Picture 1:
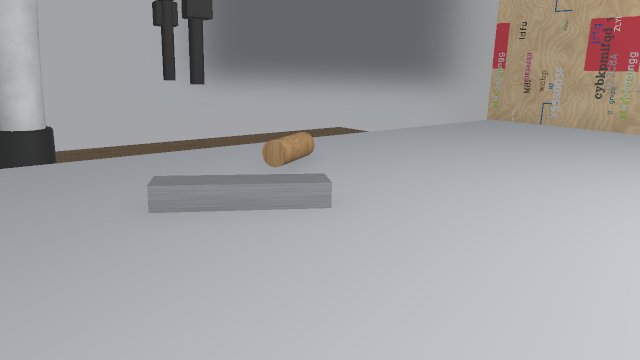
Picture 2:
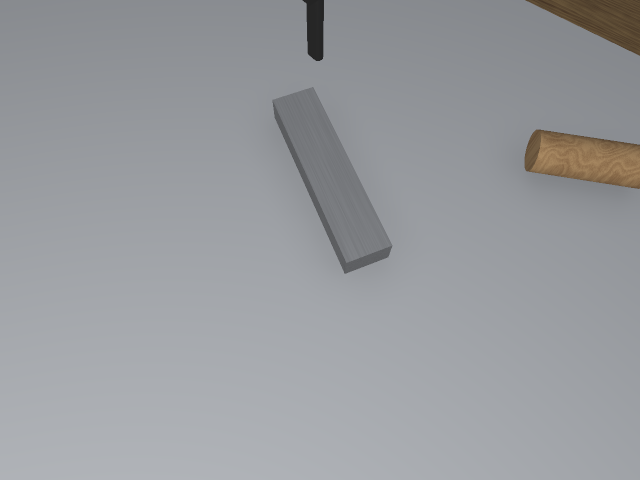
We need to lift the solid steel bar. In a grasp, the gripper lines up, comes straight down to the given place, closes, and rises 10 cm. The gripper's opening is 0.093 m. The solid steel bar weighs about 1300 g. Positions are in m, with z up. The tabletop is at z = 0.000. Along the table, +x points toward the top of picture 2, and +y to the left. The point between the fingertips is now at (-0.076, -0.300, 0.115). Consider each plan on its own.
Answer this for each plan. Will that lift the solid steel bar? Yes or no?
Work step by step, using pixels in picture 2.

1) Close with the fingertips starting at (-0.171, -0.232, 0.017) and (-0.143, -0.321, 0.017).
Open fingertips: (279, 196) and (382, 167)
Their height above the table: 0.017 m
Way in: clear.
The fingers overlap it by 0.009 m from their tips.
They meet a corner or a slope.
That's too steep for friction to hold.
Answer: No

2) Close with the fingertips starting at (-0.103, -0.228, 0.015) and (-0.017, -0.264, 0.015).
Open fingertips: (277, 129) and (317, 56)
Their height above the table: 0.015 m
Way in: clear.
The fingers overlap it by 0.011 m from their tips.
They only catch its edge, so the first finger pushes it aside.
Answer: No

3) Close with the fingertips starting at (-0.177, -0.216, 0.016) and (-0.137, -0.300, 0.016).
Open fingertips: (259, 202) and (358, 162)
Their height above the table: 0.016 m
Way in: clear.
The fingers overlap it by 0.010 m from their tips.
Width at the pads: 0.039 m
Once gripped, the pads press on it head-on.
Weight: about 1300 g
Center of mass: (328, 175), 0.001 m horizontally from the middle of where it's gripped
The pads can hold that.
Answer: Yes
